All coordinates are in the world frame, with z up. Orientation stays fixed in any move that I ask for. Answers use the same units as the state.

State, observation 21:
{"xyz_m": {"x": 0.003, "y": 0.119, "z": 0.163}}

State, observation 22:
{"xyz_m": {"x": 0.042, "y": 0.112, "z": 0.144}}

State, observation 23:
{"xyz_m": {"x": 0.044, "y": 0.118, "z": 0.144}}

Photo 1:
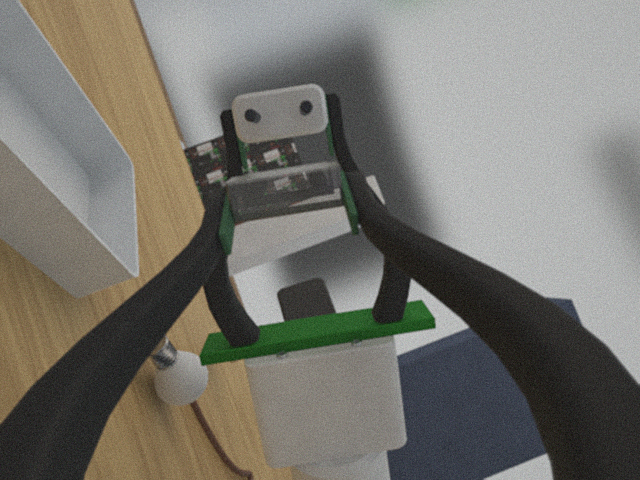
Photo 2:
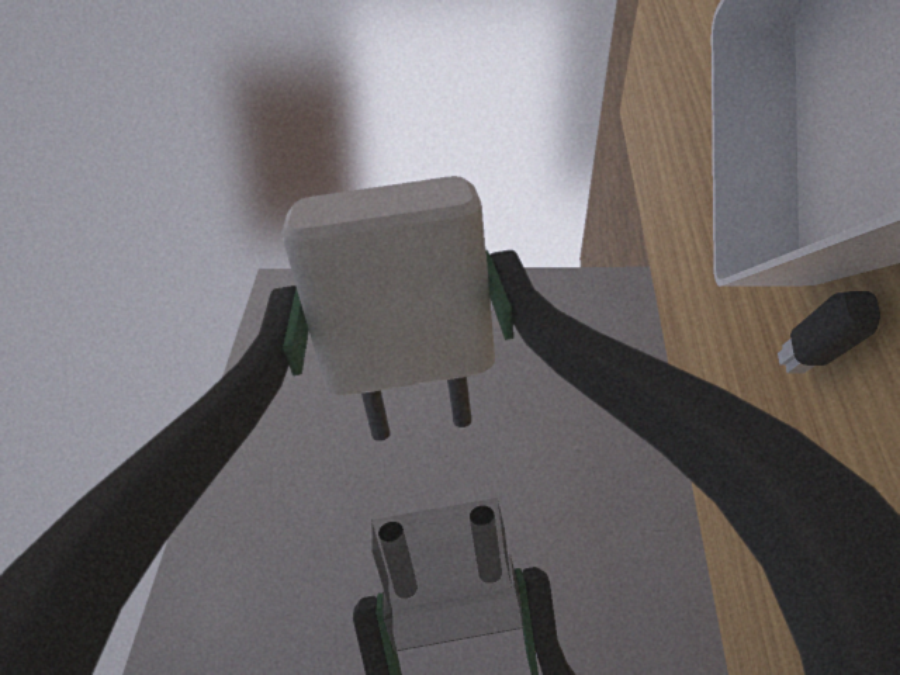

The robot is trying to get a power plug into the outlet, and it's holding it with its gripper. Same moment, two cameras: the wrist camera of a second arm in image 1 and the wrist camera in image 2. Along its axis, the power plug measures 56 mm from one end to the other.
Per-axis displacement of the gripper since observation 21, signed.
{"x": 0.041, "y": -0.001, "z": -0.019}
